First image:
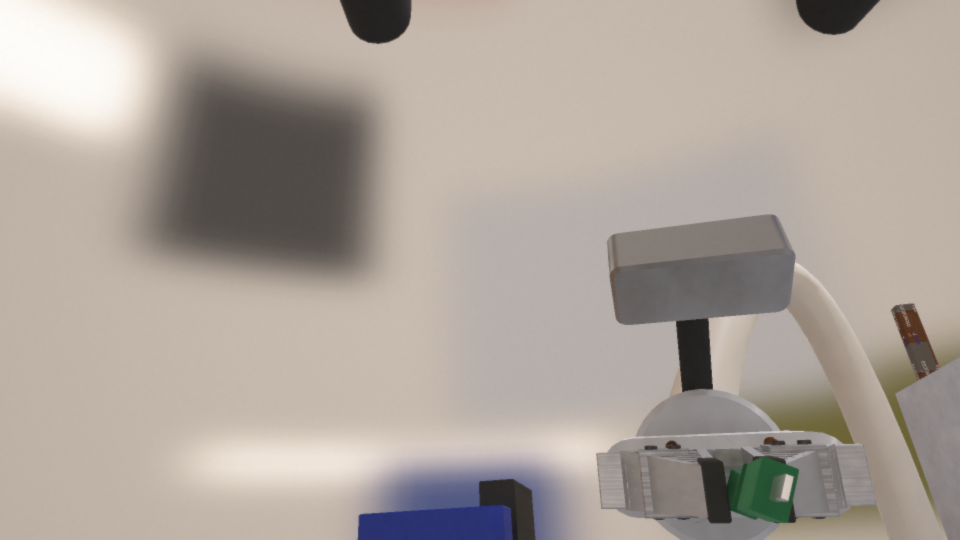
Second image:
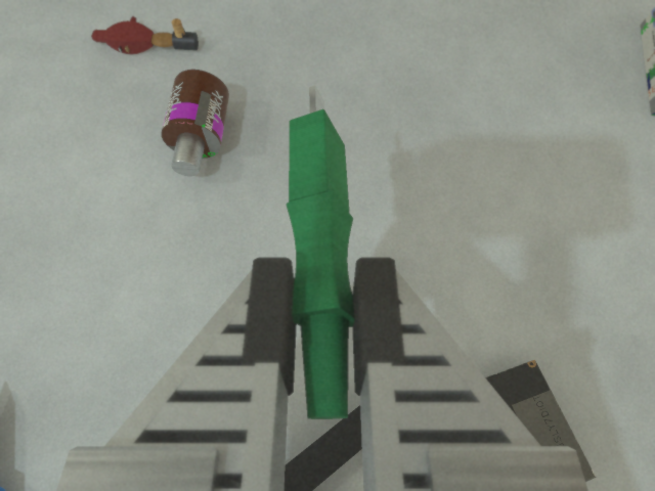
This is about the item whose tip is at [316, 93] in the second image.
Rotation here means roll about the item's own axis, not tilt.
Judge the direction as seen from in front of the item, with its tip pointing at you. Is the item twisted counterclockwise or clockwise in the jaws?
clockwise
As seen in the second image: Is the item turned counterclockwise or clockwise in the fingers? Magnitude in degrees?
22° counterclockwise
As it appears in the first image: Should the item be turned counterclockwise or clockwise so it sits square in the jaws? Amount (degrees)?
22° counterclockwise
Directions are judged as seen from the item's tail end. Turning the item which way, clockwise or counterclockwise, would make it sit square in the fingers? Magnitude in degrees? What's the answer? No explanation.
22° clockwise
